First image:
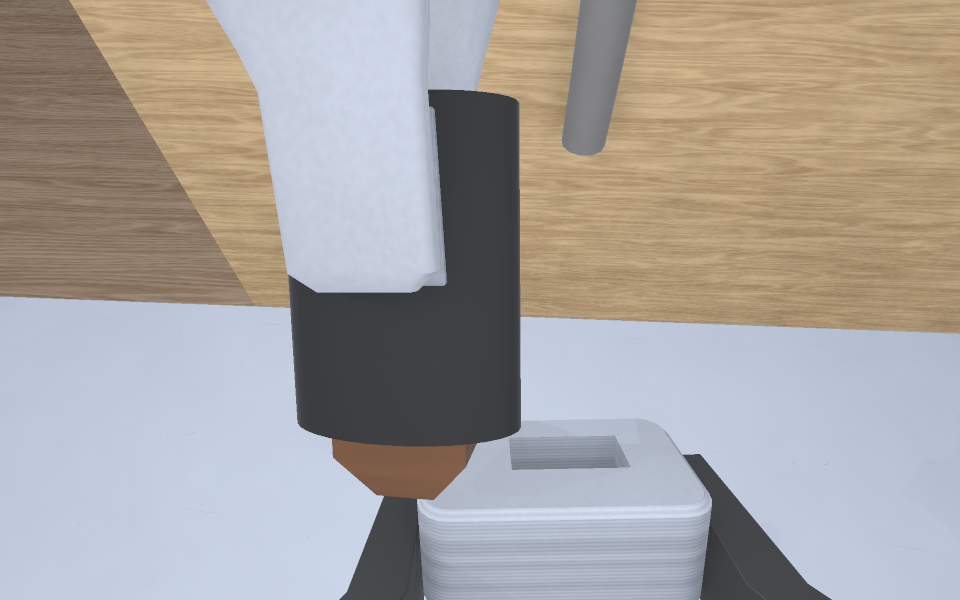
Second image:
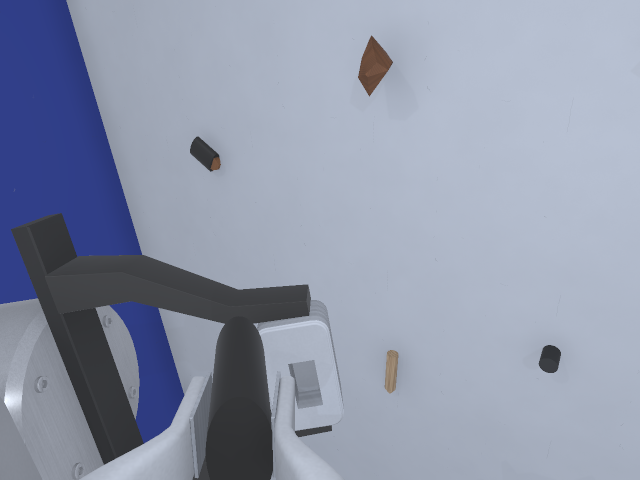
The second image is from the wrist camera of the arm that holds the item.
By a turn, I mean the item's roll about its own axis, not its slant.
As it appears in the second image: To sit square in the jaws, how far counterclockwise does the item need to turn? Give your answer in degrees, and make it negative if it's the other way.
0
